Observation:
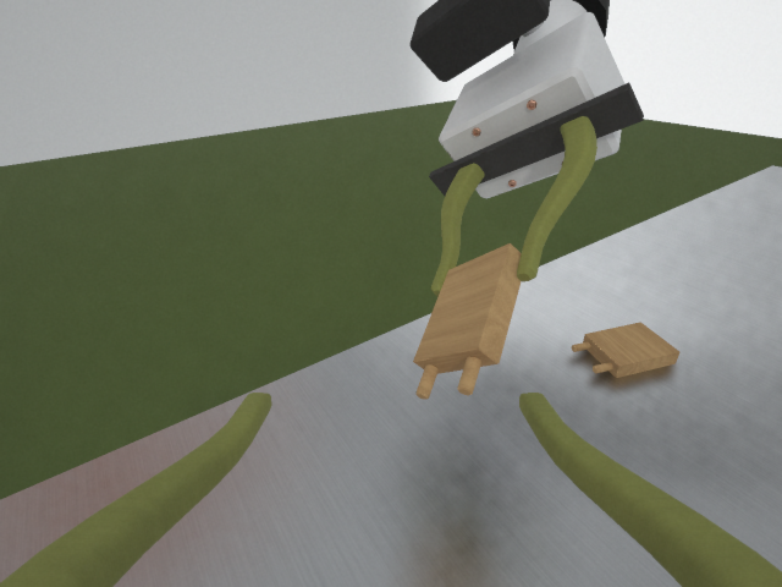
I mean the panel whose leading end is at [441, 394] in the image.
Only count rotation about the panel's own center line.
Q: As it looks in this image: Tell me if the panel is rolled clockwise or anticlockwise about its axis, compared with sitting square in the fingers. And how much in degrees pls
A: Anticlockwise, 11°
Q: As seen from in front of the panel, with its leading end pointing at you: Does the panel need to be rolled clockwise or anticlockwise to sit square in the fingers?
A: Clockwise
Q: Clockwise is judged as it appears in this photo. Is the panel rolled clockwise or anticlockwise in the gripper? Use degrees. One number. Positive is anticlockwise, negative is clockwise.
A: 11
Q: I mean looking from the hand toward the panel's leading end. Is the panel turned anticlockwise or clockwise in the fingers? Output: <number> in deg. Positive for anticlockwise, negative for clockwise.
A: -11
